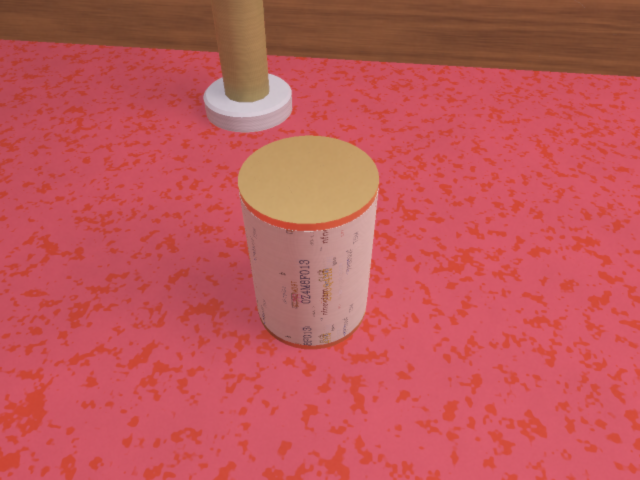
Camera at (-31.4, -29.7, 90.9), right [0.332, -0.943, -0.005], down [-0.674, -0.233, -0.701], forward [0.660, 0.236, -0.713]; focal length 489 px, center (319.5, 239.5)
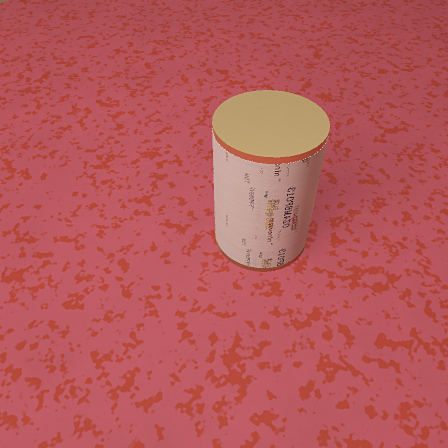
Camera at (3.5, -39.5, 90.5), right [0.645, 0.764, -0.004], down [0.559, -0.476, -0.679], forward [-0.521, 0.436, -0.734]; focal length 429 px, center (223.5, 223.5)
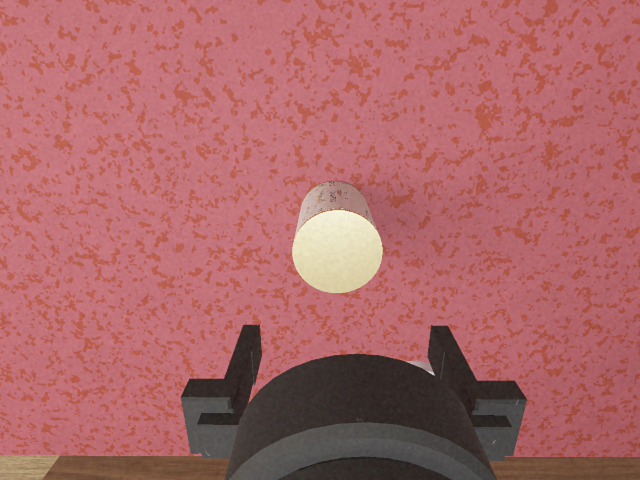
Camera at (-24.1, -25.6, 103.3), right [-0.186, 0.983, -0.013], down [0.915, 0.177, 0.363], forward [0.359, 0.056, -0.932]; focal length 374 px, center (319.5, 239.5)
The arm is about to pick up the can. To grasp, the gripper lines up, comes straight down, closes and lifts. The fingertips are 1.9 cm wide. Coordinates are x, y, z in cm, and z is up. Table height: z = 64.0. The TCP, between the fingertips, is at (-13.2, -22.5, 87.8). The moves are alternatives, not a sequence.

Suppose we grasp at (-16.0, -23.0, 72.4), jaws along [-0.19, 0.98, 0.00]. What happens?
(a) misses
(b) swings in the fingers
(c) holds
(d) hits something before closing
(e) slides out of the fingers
e

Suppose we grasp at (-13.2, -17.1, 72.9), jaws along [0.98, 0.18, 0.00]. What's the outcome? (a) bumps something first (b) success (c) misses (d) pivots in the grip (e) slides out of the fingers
c

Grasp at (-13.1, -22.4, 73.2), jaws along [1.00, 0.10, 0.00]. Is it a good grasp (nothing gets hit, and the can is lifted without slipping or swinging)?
No.

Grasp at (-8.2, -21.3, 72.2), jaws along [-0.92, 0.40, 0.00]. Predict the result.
A finger hits the can on the way in.

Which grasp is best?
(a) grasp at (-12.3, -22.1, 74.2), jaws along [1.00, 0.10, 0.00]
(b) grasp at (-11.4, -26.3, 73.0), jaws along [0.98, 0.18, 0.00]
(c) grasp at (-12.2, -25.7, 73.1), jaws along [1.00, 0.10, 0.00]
(a)
